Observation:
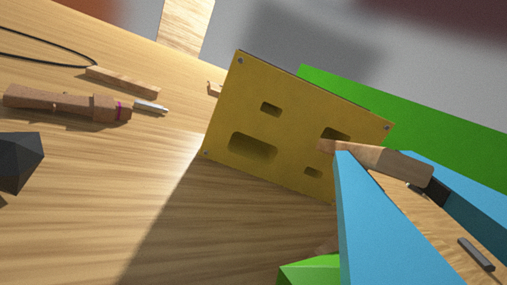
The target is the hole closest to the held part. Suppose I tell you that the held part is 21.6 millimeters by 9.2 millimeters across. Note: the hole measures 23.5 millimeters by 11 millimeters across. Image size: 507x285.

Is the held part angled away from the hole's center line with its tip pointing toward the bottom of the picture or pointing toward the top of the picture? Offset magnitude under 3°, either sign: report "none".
Down

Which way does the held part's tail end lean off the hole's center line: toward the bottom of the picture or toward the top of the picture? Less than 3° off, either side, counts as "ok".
Up

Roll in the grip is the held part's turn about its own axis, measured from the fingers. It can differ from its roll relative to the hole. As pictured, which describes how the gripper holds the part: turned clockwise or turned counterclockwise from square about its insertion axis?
It's held turned clockwise from square.

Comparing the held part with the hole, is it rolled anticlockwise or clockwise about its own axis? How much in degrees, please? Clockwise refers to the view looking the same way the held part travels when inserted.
Anticlockwise, 2°

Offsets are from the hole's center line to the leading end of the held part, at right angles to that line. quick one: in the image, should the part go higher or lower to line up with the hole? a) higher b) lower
a

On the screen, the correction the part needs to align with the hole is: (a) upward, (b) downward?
(a) upward

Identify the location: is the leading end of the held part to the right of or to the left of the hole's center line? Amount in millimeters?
Left, 8.3 mm

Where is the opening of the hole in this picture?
(335, 137)

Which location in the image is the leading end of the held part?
(330, 148)

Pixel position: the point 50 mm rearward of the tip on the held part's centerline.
(371, 159)

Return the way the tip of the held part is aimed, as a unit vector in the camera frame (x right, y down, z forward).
[-0.01, -0.07, 1.00]

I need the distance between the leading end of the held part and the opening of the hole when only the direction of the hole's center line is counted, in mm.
14.3 mm

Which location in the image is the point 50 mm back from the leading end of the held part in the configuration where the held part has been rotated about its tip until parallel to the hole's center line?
(366, 189)

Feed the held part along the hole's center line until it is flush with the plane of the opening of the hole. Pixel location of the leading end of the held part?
(324, 141)
